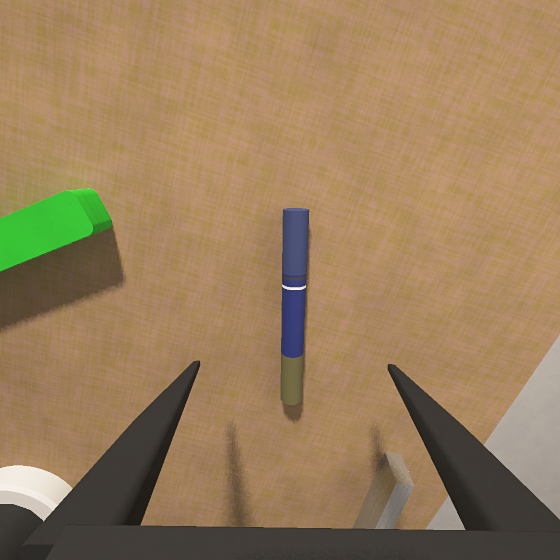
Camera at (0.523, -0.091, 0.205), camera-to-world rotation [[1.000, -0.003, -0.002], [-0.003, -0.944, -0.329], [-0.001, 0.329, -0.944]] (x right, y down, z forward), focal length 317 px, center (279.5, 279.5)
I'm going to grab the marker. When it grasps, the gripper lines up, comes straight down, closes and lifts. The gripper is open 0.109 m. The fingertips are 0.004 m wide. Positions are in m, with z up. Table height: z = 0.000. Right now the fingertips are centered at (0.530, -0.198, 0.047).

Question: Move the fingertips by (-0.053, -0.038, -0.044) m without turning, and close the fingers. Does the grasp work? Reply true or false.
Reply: false
